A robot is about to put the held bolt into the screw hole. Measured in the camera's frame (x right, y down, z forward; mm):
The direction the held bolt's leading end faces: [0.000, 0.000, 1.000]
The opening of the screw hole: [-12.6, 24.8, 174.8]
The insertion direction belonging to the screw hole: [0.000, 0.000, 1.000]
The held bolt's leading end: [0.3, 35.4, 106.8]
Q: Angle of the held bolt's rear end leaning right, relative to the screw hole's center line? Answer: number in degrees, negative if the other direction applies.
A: 0
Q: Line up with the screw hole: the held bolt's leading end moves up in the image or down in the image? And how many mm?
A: 11 mm up
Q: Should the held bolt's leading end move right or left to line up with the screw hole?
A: Left
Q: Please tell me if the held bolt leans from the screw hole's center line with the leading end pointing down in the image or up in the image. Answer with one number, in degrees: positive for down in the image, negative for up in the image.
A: 0
